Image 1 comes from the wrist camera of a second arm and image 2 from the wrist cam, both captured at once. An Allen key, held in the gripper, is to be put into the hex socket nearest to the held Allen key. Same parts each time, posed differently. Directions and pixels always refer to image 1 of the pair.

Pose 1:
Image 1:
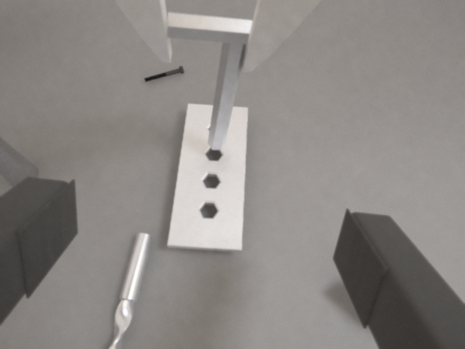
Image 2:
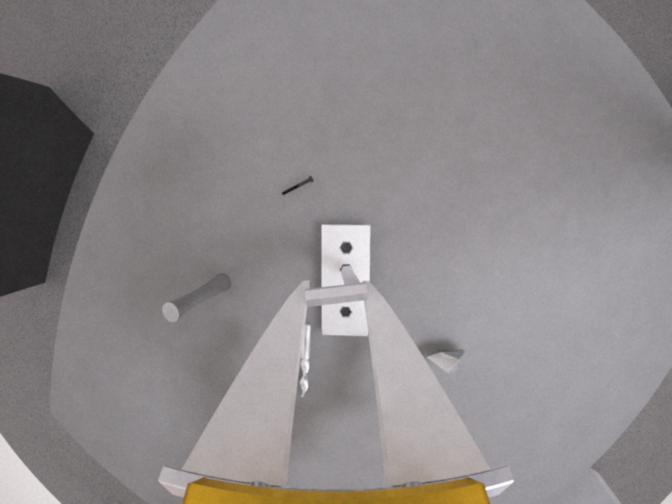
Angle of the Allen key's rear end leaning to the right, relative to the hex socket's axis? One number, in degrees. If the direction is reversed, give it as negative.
7
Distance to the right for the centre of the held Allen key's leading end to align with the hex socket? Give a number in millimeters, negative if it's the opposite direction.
-1.3
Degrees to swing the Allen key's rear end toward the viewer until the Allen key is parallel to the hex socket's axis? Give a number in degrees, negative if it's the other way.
3
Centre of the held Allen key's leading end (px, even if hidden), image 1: (216,144)

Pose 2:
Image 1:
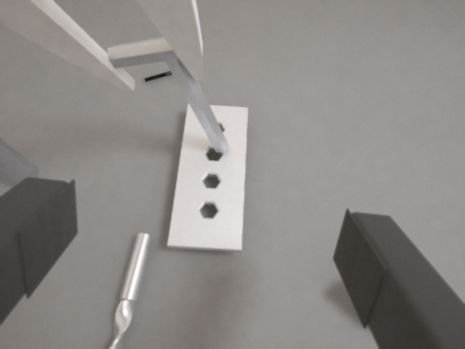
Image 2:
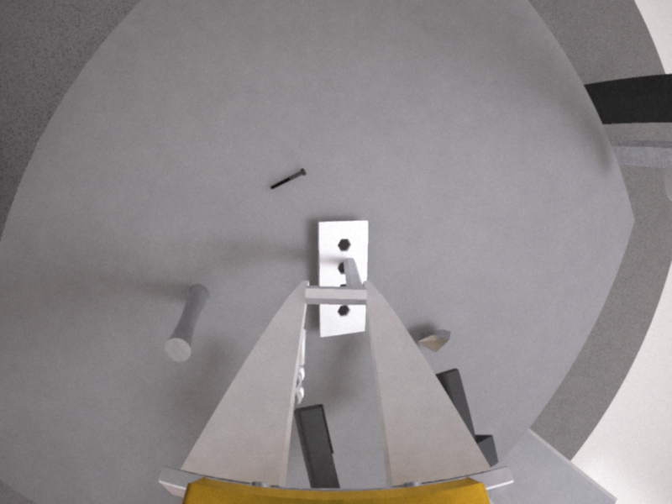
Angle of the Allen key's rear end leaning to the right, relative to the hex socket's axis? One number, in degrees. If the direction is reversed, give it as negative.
-17
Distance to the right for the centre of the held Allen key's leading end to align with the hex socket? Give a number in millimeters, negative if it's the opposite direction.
-4.2
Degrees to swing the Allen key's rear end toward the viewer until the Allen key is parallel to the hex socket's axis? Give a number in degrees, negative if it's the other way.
2
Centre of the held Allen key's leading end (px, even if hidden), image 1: (221,146)

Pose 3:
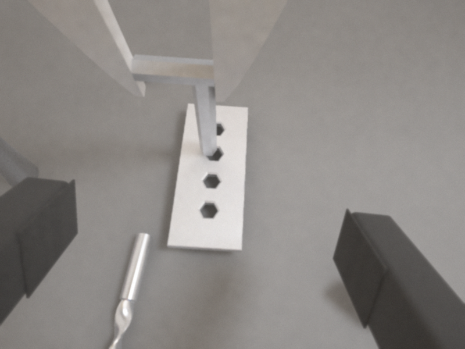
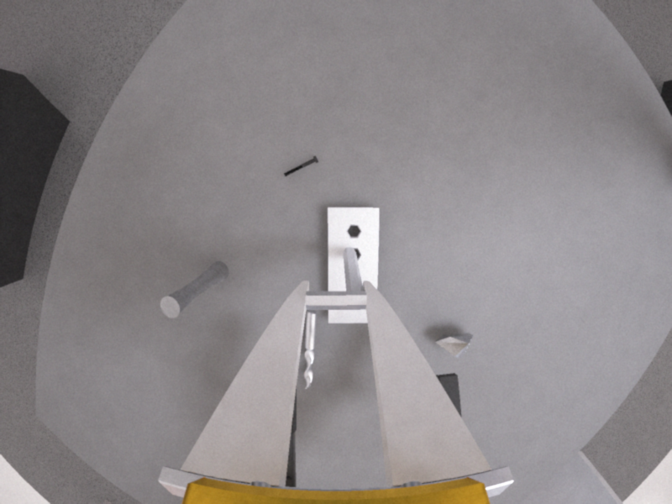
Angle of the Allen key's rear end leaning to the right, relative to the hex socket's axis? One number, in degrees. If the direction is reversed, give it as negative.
-1
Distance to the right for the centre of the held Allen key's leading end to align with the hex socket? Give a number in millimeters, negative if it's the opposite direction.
3.0
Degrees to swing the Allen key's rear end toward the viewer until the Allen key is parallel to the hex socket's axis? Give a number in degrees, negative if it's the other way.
-8
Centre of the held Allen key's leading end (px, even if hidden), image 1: (208,149)
